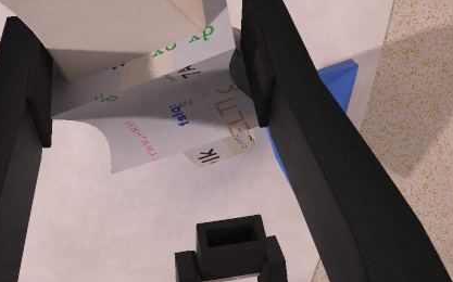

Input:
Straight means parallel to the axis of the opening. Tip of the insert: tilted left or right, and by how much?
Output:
Right by 24°

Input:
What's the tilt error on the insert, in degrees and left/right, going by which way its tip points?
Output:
24° right

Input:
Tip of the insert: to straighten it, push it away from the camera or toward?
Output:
Toward

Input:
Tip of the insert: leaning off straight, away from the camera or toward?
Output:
Away

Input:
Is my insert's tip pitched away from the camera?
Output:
Yes.

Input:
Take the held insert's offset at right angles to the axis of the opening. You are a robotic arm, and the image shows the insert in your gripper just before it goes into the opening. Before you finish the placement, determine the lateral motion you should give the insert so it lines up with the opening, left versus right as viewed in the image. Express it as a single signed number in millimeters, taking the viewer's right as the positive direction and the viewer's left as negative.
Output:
+4 mm

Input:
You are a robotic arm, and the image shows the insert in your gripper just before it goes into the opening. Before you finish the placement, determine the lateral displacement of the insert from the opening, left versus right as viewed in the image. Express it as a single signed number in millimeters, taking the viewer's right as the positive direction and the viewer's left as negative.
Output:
-4 mm

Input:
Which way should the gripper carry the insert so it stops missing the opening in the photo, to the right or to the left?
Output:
It should carry it to the right.

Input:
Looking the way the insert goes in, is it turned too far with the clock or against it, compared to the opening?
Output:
With it

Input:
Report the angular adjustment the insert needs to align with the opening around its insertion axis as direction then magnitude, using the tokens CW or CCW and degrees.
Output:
CCW 4

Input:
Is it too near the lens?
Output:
Yes

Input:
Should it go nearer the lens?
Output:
No
